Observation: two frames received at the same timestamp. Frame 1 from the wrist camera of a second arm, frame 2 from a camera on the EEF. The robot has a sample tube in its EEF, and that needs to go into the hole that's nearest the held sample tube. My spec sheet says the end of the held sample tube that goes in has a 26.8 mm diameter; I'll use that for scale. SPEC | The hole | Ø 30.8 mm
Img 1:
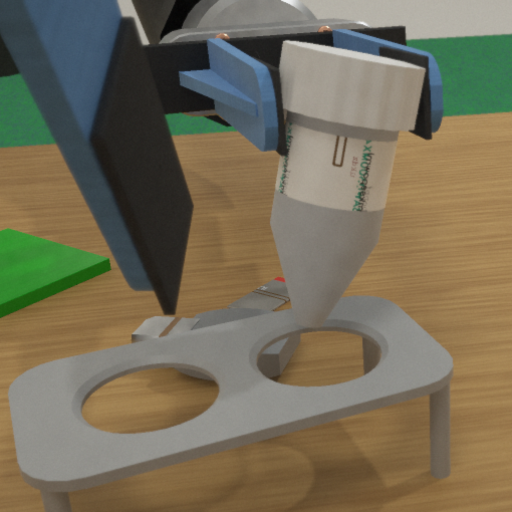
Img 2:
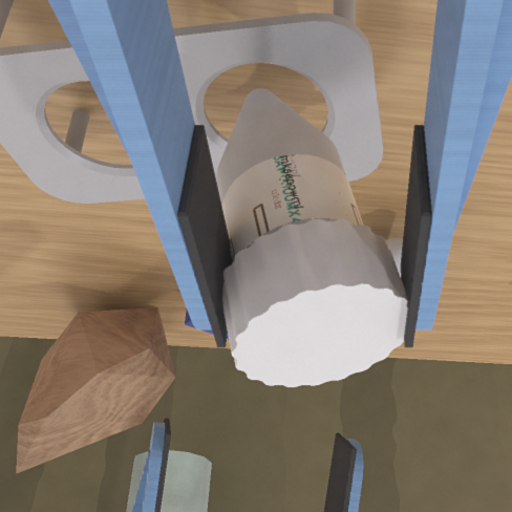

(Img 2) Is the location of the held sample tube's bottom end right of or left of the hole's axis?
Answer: Left
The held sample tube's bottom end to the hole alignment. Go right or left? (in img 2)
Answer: Right
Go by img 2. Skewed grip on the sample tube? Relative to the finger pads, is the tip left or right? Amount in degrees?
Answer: Left, 14°
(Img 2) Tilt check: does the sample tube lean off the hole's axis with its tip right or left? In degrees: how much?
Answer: Left, 13°
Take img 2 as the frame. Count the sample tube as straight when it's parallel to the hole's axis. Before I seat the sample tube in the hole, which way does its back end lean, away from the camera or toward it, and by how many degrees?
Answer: Toward the camera, by 7 degrees.
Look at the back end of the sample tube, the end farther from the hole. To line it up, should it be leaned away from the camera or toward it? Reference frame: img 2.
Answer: Away
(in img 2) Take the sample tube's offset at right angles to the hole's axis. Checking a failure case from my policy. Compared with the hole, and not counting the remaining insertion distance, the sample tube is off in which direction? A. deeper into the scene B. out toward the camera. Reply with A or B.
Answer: B
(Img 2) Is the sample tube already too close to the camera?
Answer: Yes
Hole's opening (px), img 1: x=319, y=350
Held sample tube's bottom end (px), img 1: x=308, y=322
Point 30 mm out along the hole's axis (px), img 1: x=310, y=236
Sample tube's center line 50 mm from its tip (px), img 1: x=342, y=126
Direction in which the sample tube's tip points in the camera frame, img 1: [-0.19, 0.95, 0.26]
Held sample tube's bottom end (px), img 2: x=259, y=100
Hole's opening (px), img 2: x=266, y=116
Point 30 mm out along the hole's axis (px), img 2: x=258, y=215
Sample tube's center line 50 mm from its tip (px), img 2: x=304, y=267
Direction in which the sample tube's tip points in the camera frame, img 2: [-0.25, -0.81, 0.53]
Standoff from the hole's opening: 3.5 mm
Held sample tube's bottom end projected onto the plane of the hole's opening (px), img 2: x=260, y=89
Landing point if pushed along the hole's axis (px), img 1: x=309, y=335
